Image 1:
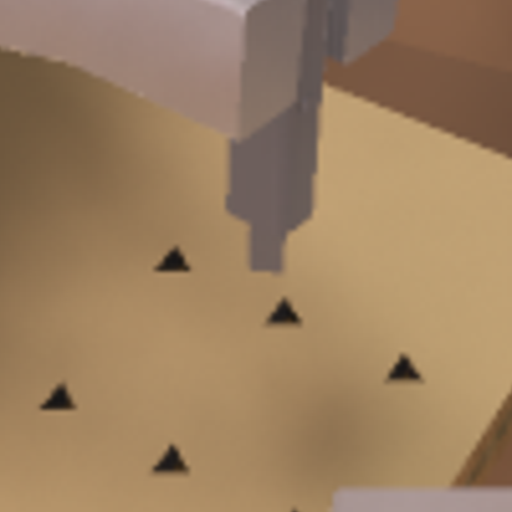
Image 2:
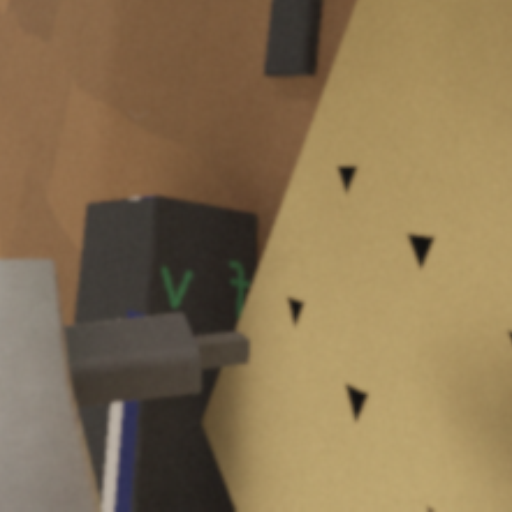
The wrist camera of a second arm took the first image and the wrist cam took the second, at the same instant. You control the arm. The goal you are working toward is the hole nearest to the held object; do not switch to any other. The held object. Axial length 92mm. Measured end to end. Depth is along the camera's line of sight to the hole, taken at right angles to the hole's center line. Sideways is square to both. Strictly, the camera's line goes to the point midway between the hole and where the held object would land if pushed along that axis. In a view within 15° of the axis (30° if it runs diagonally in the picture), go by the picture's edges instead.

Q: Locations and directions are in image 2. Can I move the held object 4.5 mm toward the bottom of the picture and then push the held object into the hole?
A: Not yet. Swing the held object's rear end 14 deg toward the top of the picture and 11 deg nearer to the camera, pivoting on its tip. Twist it 2 deg anticlockwise, as seen from its rear end. Then make that move, and push it straight in.
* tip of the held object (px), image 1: (267,265)
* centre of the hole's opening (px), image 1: (283,315)
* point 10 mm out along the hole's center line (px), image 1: (272,265)
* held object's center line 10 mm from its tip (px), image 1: (270,191)
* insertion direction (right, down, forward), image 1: [0.03, 0.66, 0.75]
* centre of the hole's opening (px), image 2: (356,400)
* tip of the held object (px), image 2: (246,344)
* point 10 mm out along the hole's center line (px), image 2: (287,389)
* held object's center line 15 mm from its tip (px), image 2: (135,357)
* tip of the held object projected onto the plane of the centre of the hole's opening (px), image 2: (354,362)
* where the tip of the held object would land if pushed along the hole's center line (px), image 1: (285,345)
